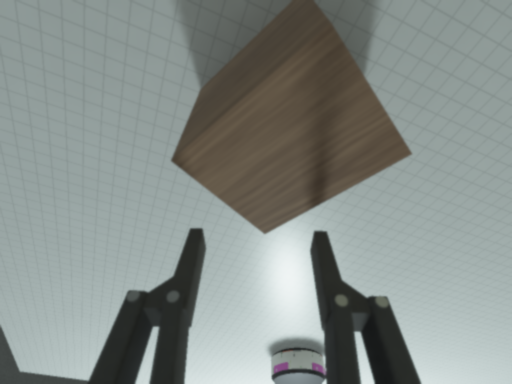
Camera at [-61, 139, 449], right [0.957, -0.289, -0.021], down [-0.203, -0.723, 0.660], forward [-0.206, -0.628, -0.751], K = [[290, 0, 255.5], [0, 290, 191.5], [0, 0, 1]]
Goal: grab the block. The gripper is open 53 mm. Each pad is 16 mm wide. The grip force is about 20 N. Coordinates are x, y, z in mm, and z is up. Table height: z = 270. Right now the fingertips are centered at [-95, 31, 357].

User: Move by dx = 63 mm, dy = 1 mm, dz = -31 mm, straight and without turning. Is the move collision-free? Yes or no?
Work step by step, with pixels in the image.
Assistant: Path of the gripper's tip: [258, 240] to [373, 172]
Height above the table: 87 mm to 56 mm
After 21 mm, a finger hits the block at [240, 215].
Answer: No

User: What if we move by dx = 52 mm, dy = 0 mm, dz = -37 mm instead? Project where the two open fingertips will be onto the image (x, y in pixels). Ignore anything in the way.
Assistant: [300, 170] and [396, 172]

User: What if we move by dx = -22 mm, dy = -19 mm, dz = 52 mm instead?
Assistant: [156, 372] and [283, 376]

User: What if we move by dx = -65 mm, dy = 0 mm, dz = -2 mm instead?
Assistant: [96, 255] and [192, 258]

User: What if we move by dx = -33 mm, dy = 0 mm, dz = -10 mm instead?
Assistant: [152, 234] and [249, 236]

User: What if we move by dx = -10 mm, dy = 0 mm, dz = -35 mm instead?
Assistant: [197, 196] and [287, 197]

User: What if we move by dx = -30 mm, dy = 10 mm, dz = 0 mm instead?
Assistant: [140, 235] and [247, 238]
